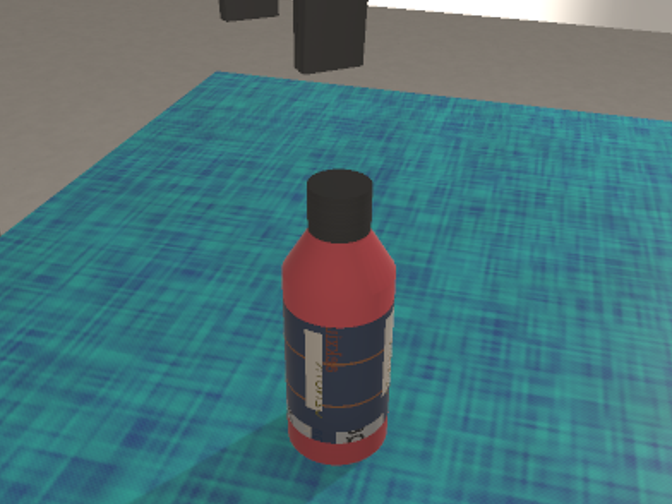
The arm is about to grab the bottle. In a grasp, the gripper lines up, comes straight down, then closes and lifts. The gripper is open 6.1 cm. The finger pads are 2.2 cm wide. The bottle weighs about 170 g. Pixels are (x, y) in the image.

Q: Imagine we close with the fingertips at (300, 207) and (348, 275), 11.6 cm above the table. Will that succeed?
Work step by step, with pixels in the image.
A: Way in: clear.
The fingers overlap it by 2.6 cm from their tips.
Width at the pads: 3.0 cm
Once gripped, the pads press on it about 30° from head-on.
Weight: about 170 g
Center of mass: (338, 336), 0.6 cm horizontally from the middle of where it's gripped
The pads can hold that.
Answer: Yes.
